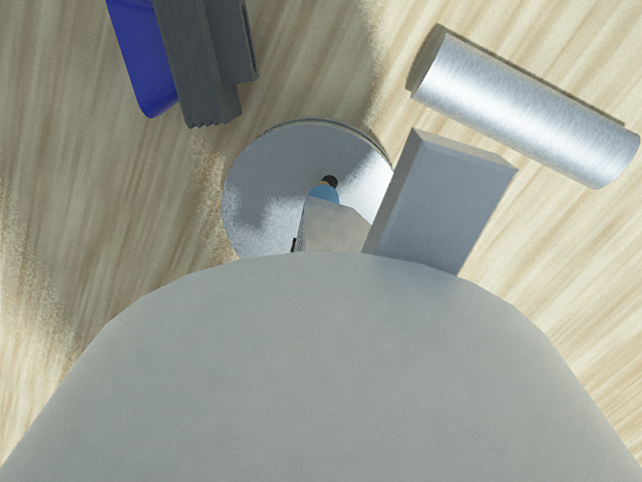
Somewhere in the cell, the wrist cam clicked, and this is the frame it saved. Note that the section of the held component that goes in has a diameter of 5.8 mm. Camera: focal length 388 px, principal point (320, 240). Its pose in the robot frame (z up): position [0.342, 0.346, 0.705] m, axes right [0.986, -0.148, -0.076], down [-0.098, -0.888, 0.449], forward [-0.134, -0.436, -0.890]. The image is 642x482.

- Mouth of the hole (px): (329, 183)
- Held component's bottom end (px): (323, 187)
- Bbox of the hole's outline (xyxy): [321, 175, 337, 190]
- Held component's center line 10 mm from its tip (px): (323, 197)
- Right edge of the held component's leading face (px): (330, 188)
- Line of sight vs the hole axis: 18.6°
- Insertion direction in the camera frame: [0.08, -0.45, 0.89]
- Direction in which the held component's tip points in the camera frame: [0.00, -0.49, 0.87]
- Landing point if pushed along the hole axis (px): (323, 187)
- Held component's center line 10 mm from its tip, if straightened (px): (321, 196)

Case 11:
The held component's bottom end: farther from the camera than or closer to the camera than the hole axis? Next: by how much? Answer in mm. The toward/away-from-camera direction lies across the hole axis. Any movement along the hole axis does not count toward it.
Farther, 2.3 mm

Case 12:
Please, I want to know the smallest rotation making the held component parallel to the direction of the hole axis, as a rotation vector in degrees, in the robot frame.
[-3, -4, 0]

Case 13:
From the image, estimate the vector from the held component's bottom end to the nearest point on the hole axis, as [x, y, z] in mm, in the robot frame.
[2.7, 1.5, 0.0]

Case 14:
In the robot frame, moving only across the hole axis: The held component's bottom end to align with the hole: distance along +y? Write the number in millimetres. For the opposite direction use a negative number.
1.5

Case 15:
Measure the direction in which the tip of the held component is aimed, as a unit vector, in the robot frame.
[-0.07, 0.06, -1.00]

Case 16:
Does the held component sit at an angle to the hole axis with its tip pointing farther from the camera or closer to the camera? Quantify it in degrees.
Closer, 1.9°

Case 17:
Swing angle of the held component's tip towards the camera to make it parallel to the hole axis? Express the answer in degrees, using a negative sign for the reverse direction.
-1.9

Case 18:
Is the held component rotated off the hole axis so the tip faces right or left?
Left

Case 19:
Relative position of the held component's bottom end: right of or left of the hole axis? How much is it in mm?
Left, 2.1 mm
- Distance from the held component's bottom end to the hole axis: 3.1 mm
